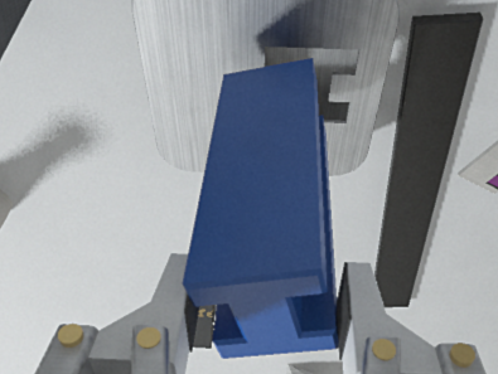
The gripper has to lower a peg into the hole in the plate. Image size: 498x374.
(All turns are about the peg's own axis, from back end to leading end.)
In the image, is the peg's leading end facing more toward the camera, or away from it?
Away
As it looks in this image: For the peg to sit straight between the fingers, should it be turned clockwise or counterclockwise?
Clockwise
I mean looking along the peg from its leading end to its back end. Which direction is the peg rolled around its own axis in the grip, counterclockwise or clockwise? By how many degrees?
Clockwise, 14 degrees
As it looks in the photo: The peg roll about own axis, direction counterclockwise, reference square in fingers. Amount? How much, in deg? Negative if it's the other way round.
+14
